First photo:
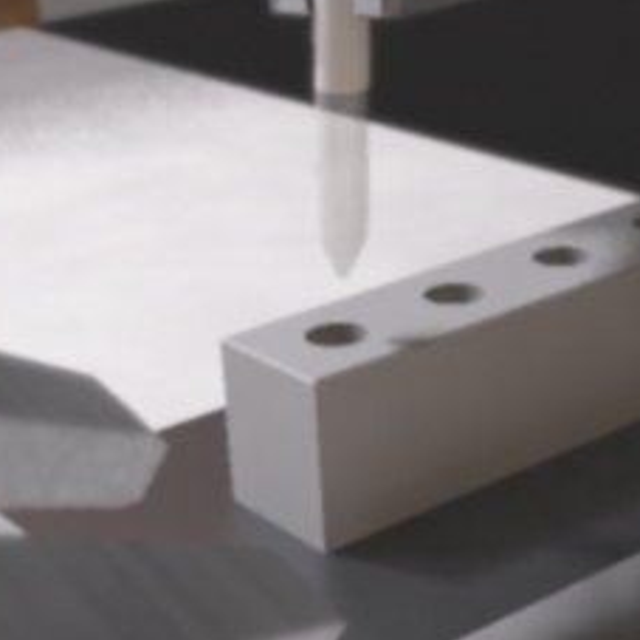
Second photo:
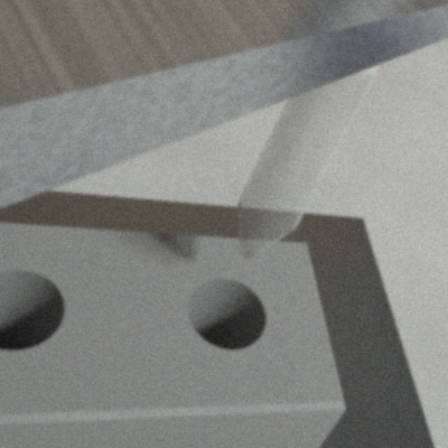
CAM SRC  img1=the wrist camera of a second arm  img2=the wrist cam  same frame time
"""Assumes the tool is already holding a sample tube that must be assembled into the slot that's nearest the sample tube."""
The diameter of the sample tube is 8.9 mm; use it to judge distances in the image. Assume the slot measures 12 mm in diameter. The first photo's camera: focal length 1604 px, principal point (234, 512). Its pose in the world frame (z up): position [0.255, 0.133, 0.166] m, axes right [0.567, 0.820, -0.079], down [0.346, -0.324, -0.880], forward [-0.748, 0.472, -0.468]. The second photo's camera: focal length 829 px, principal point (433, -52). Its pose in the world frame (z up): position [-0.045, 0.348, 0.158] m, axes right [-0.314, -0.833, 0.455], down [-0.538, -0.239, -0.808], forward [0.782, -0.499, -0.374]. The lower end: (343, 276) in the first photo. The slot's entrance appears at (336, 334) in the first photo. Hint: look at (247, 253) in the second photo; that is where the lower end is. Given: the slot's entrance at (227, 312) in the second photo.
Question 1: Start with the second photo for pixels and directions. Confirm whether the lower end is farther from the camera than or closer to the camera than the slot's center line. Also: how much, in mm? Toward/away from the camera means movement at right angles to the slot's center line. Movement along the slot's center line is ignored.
farther, 0.6 mm
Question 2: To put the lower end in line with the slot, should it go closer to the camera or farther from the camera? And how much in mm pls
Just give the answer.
closer, 0.6 mm
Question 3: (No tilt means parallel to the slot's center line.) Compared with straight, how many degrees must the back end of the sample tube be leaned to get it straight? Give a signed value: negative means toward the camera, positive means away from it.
-5°
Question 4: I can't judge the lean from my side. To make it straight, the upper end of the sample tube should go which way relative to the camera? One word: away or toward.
toward
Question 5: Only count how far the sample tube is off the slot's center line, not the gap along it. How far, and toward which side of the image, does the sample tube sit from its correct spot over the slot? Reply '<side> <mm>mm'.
left 1.7mm
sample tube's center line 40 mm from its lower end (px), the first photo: (342, 57)
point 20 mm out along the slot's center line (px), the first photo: (330, 230)
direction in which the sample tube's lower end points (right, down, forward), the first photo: [0.04, 0.84, 0.55]
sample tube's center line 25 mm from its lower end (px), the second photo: (317, 115)
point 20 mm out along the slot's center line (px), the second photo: (279, 220)
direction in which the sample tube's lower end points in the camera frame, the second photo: [-0.44, 0.85, 0.29]
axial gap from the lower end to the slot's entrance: 11.4 mm
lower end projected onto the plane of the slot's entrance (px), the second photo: (219, 304)
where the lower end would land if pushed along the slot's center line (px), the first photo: (345, 334)
